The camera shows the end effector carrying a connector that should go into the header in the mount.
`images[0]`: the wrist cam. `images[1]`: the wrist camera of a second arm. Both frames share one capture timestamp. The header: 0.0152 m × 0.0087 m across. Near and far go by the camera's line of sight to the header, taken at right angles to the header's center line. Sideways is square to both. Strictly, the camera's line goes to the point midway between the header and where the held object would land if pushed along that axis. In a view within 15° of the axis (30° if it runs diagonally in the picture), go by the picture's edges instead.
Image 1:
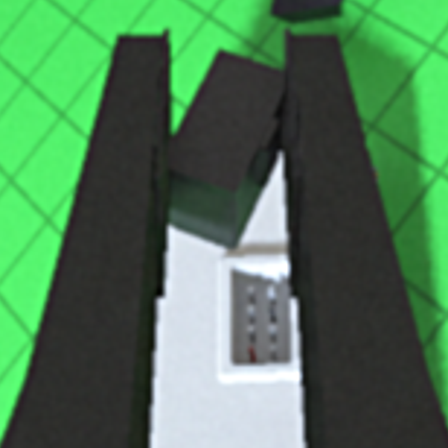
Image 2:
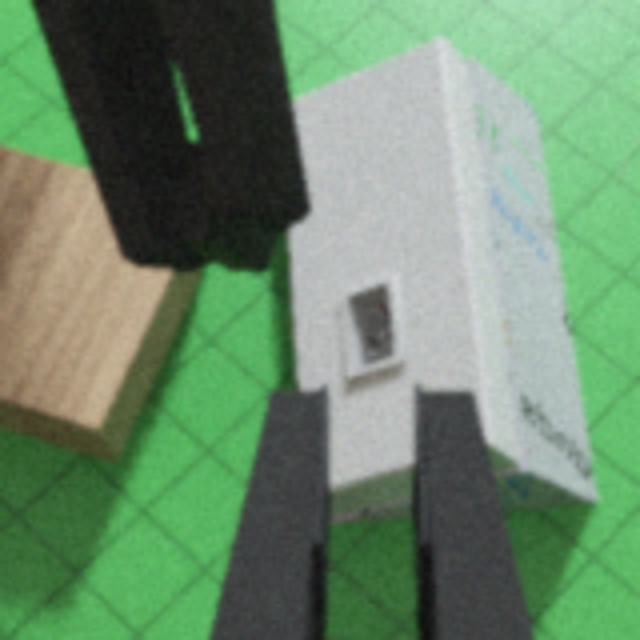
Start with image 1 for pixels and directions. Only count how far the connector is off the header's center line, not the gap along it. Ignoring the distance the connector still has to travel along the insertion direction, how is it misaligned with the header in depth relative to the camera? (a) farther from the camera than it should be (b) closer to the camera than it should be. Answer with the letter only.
b
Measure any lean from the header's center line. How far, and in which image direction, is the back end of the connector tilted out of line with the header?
5° to the right
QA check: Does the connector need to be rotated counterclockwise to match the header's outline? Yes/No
Yes
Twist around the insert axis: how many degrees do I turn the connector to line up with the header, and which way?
23°, counterclockwise
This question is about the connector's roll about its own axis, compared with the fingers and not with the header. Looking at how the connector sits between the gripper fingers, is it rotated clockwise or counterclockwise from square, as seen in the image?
Clockwise
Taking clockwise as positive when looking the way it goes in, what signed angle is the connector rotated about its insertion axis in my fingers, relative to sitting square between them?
23°
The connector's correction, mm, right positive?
1 mm
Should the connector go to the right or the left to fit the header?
It should go to the right.
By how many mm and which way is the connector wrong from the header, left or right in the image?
1 mm left
